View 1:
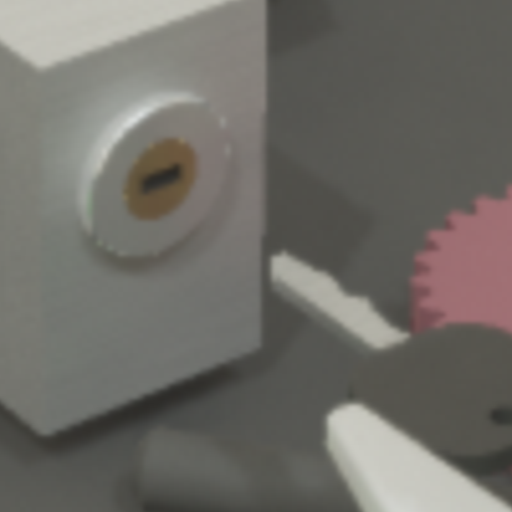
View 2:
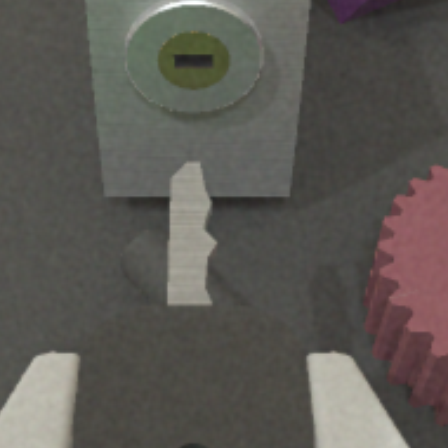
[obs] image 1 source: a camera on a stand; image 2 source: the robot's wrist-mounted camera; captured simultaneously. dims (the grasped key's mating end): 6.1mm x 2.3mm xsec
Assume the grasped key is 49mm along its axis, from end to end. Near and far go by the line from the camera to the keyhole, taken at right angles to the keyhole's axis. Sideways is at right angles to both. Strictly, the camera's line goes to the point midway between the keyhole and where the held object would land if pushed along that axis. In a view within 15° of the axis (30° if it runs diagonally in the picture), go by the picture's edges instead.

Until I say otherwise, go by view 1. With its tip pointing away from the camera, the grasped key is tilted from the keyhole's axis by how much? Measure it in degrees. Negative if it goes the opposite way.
0
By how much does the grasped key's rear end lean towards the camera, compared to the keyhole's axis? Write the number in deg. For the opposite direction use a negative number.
0
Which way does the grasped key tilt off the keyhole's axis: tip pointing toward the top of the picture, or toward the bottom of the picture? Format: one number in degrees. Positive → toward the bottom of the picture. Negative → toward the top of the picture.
0
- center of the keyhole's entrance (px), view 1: [160, 179]
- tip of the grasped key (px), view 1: [277, 263]
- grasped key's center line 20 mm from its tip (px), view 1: [376, 335]
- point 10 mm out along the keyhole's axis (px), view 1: [206, 212]
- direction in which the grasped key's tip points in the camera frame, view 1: [-0.56, -0.41, 0.72]
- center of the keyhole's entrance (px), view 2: [193, 61]
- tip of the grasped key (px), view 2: [193, 168]
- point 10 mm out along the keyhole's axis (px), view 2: [193, 100]
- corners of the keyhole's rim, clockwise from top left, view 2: [173, 54], [213, 54], [213, 67], [174, 67]
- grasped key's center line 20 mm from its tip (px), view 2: [193, 282]
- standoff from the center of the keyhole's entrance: 25 mm
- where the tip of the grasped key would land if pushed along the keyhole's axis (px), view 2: [193, 60]
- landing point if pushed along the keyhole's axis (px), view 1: [160, 178]
